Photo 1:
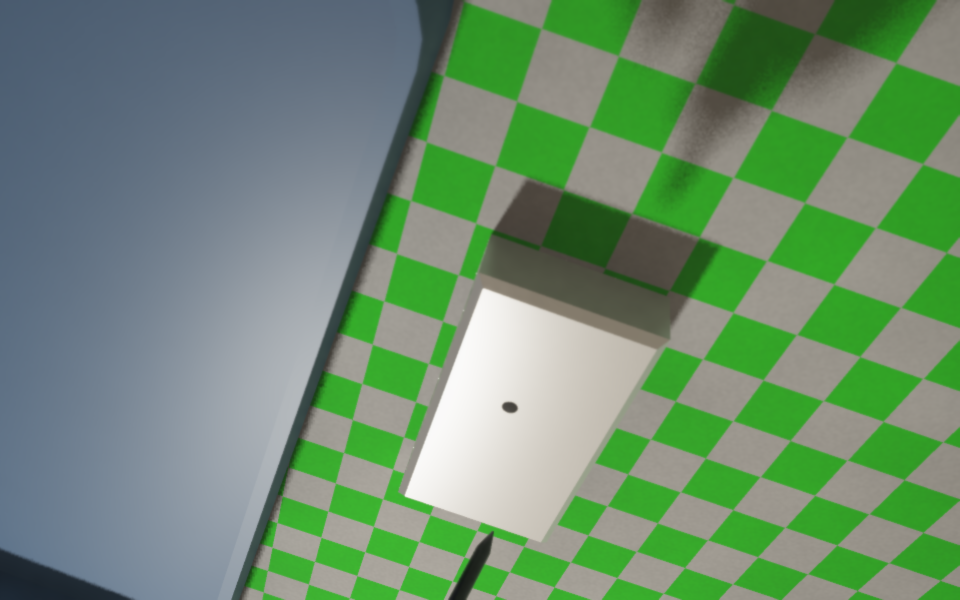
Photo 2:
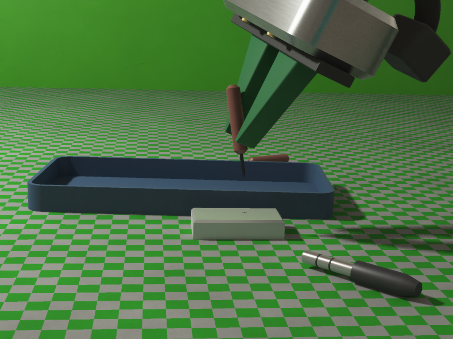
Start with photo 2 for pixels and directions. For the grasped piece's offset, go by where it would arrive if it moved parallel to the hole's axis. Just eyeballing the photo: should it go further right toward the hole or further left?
It should go further right.
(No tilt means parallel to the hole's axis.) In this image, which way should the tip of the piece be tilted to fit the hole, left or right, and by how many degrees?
Left, 9.2 degrees
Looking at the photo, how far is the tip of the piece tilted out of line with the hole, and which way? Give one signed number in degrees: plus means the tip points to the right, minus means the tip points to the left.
9.2°
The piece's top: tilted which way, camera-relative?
Away from the camera.
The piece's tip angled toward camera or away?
toward
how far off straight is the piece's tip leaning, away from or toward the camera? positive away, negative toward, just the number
-12.4°
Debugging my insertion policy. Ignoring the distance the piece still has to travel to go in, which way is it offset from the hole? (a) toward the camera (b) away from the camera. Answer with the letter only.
a
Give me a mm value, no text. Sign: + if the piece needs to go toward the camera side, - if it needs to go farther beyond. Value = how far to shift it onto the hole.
-2
